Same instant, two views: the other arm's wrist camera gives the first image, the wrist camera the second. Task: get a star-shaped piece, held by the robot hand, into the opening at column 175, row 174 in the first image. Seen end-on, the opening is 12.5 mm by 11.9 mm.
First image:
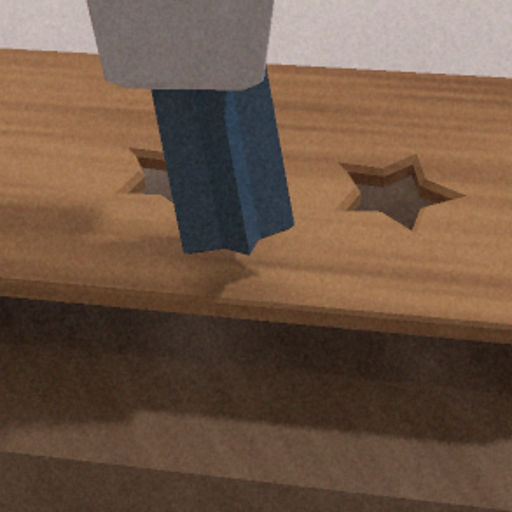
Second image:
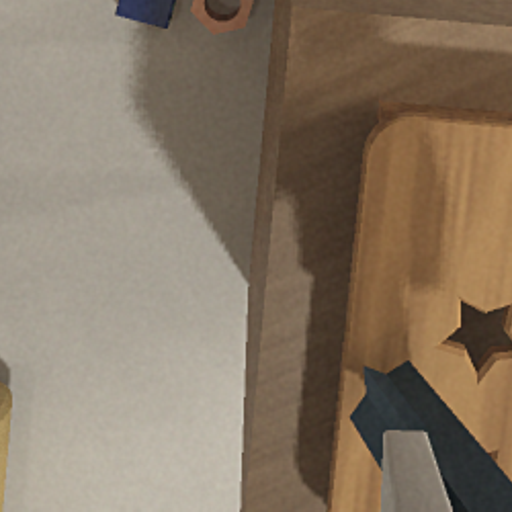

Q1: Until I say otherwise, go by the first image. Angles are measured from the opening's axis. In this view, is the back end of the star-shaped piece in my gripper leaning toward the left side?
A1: Yes
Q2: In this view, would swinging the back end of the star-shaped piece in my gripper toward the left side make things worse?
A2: Yes
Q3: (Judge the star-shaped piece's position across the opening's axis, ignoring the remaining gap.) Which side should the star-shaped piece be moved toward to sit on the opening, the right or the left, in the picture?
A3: left
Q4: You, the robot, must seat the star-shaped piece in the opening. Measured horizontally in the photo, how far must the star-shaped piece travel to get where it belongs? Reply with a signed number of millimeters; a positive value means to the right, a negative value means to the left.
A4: -6.4 mm
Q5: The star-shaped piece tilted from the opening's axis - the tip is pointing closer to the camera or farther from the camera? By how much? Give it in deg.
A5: Closer, 14 degrees
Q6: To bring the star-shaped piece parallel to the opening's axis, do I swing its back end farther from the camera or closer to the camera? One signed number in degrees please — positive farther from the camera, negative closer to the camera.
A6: -14
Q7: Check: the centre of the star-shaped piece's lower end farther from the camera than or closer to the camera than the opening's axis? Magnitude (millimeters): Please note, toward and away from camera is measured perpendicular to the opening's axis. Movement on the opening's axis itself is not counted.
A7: Closer, 16.0 mm
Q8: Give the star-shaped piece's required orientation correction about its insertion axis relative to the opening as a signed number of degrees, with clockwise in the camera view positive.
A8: 3°
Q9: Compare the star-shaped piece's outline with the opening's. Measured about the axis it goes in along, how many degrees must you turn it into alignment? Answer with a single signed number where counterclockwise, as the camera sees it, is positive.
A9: -3 degrees
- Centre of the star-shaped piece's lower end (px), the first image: (235, 236)
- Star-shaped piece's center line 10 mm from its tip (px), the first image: (218, 147)
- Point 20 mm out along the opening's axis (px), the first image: (172, 24)
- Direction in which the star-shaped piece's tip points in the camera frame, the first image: [0.20, 0.95, 0.24]
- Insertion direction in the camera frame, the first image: [0.06, 0.87, 0.49]
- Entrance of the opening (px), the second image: (482, 337)
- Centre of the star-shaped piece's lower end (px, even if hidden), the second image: (385, 396)
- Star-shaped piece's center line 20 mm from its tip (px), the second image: (448, 484)
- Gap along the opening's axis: 3.6 mm
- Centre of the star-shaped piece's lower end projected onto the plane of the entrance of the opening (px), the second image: (381, 379)
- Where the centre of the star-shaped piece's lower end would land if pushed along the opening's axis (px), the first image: (235, 262)
